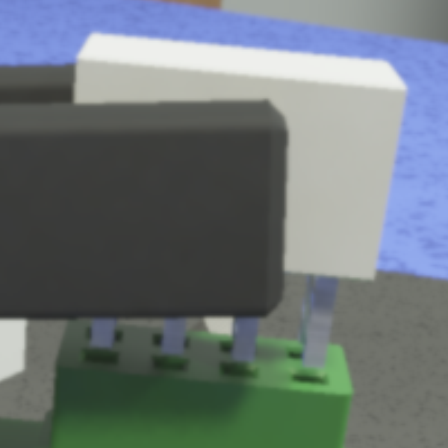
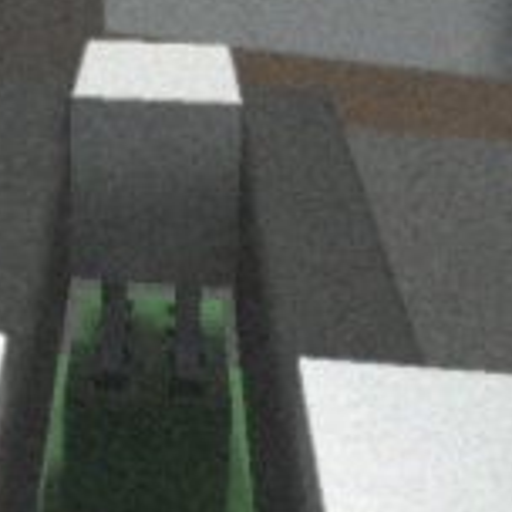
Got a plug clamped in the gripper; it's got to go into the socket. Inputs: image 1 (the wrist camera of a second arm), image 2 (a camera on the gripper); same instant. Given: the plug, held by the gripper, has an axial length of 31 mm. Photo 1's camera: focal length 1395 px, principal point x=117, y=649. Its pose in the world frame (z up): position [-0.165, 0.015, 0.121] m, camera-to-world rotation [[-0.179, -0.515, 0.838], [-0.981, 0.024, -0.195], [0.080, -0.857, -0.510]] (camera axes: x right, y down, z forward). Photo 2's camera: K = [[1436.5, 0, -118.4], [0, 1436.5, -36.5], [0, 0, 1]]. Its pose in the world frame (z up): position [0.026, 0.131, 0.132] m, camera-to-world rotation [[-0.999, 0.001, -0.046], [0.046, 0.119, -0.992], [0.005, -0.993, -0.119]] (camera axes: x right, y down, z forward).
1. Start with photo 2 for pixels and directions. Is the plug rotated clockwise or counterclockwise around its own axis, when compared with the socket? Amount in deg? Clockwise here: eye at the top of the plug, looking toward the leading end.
0.0 deg
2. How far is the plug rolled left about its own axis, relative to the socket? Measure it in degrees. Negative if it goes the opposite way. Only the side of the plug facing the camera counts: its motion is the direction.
0.0
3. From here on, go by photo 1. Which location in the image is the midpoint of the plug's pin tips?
x=207, y=342
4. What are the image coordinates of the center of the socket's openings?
x=204, y=355
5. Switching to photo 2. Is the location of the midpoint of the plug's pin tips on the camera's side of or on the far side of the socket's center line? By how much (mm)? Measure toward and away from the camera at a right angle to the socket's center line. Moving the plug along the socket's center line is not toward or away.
0.2 mm to the far side
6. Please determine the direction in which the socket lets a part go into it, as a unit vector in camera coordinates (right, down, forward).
[0.00, 0.99, 0.12]
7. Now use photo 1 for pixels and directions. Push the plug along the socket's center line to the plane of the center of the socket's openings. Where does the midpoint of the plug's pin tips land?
x=206, y=355
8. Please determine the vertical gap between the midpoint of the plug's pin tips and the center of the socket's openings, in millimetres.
1.6
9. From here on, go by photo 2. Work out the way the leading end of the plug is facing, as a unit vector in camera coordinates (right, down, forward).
[0.00, 0.99, 0.12]
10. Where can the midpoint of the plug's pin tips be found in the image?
x=150, y=329
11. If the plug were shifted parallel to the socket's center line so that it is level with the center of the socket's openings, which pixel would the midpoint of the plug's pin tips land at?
x=149, y=342
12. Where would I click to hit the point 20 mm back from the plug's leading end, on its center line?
x=154, y=159
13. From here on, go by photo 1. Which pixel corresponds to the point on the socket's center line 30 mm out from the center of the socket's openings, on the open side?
x=235, y=81
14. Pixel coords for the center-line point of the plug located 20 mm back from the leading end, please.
x=228, y=164
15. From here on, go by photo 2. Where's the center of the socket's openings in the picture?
x=148, y=342
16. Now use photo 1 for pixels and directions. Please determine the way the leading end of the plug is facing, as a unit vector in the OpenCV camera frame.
[-0.08, 0.86, 0.51]
